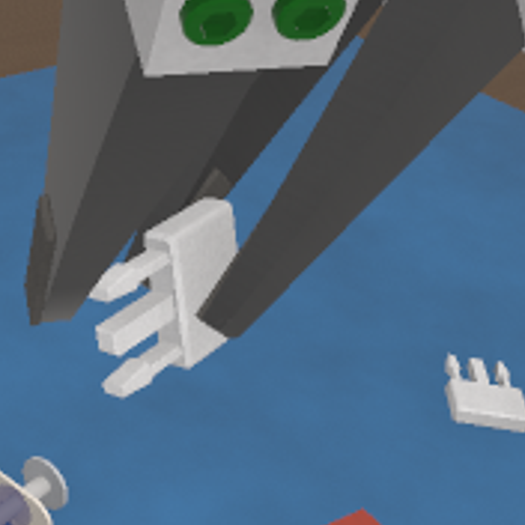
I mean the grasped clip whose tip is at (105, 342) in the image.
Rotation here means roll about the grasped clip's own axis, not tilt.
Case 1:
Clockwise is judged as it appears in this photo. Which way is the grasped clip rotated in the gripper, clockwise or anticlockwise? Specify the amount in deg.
anticlockwise, 18 deg
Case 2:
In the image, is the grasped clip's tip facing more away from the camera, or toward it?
toward
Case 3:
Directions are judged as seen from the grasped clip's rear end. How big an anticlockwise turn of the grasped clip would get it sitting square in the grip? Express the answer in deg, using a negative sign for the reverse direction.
18
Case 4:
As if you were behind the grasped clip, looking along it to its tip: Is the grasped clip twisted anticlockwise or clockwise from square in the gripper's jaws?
clockwise
